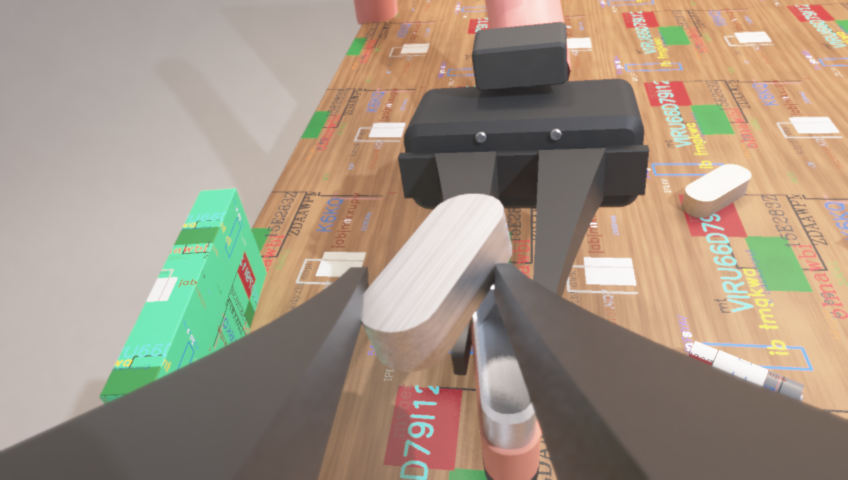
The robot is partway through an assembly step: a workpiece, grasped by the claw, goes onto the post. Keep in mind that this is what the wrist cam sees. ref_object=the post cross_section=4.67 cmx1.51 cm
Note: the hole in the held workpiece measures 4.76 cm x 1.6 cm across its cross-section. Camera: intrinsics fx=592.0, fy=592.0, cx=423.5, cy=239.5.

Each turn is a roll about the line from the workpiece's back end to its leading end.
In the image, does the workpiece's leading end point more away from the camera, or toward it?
Away

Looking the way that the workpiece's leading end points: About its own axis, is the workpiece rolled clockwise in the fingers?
Yes

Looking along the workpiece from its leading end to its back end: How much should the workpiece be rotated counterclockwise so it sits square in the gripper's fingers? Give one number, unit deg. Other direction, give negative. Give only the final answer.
-32
